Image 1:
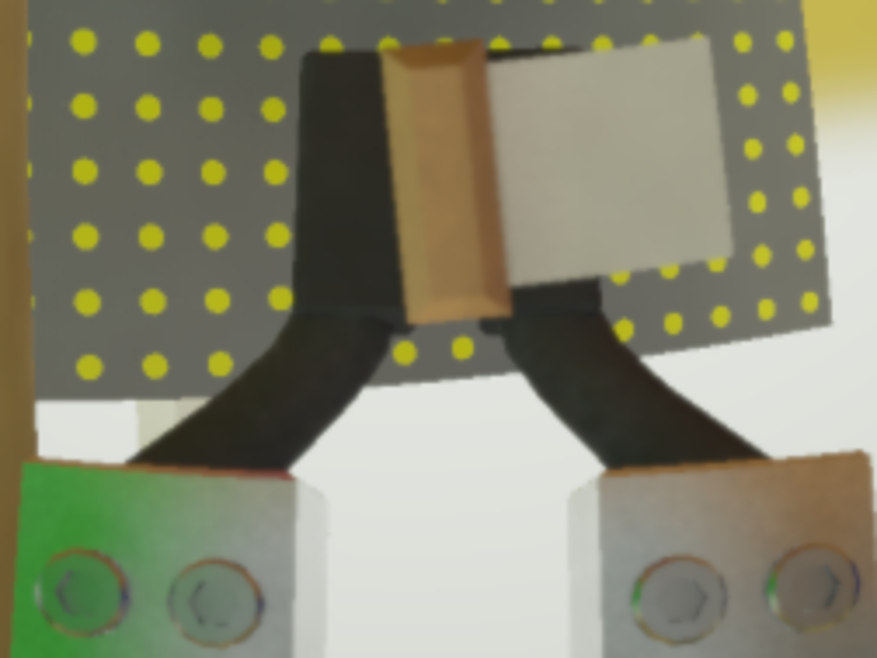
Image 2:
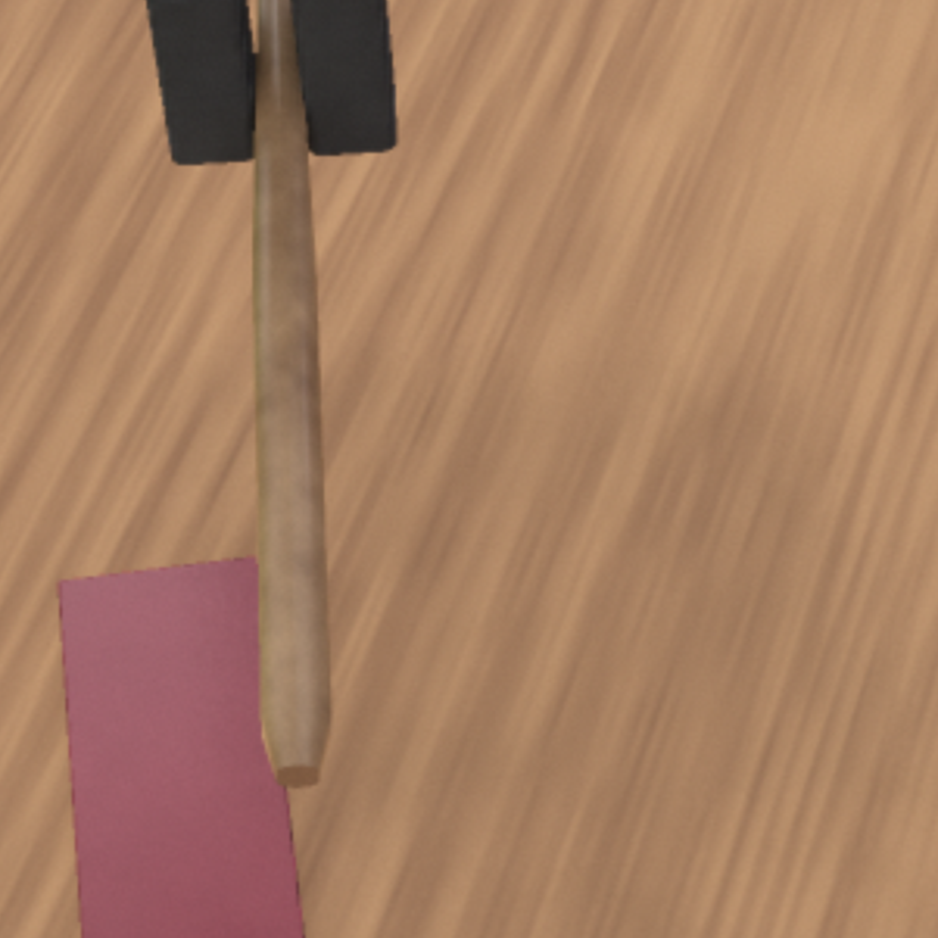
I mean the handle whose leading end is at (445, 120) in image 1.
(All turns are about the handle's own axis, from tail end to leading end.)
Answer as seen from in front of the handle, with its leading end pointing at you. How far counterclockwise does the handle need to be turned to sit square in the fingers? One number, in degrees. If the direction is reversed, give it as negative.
5
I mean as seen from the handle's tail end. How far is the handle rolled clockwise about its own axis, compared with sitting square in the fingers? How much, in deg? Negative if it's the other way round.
-5
